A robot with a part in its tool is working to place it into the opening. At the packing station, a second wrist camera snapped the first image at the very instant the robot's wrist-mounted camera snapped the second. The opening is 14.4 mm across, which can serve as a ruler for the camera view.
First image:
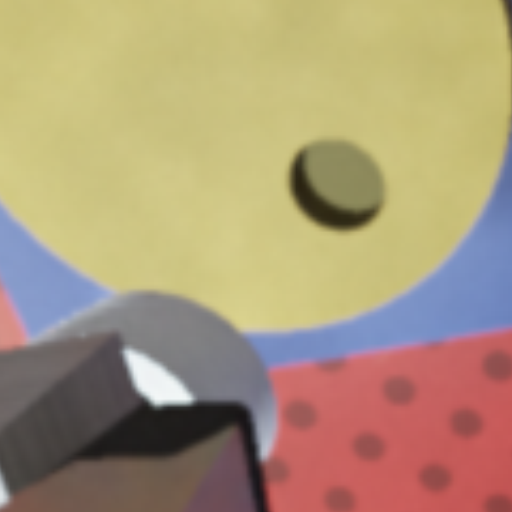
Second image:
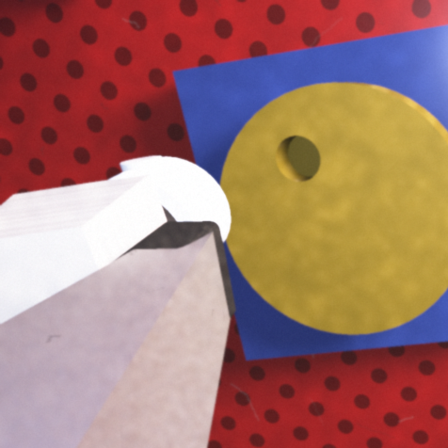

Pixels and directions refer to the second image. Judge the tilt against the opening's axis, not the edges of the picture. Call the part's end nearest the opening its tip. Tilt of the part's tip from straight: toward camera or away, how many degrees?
Away, 2°
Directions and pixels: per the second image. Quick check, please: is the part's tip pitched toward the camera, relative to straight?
No
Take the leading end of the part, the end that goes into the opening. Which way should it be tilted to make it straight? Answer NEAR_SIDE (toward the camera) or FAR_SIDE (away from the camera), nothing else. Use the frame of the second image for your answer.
NEAR_SIDE
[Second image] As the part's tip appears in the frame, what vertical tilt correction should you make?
Tip tilted down
